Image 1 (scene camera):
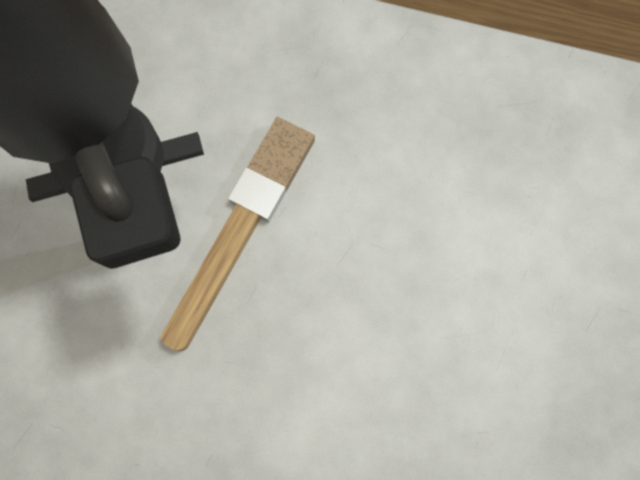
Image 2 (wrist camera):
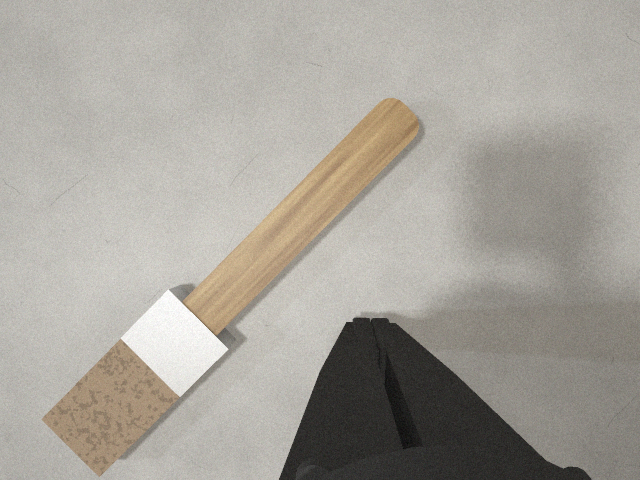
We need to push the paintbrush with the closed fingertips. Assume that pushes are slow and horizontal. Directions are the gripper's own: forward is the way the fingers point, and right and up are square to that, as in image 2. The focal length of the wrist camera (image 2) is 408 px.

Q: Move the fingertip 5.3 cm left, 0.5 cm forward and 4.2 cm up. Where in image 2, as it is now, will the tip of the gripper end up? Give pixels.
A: (231, 223)

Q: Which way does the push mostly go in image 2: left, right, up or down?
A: left

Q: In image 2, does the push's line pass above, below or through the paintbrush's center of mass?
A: Above it

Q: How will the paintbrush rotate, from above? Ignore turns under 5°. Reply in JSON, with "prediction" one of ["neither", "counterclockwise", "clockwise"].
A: {"prediction": "counterclockwise"}
